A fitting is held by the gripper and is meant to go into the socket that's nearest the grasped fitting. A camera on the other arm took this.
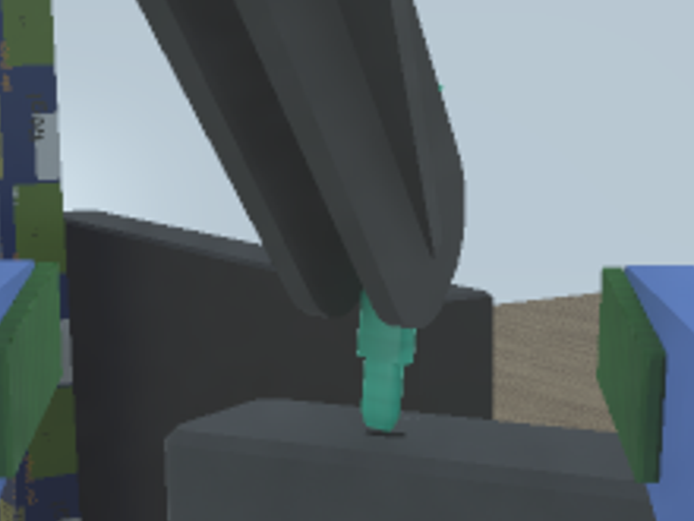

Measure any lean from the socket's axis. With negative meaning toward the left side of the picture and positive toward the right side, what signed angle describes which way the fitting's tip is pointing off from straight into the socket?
-6°
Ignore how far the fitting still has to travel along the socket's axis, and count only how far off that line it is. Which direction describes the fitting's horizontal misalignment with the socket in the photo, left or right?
Left
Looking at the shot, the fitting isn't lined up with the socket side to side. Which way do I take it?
Right
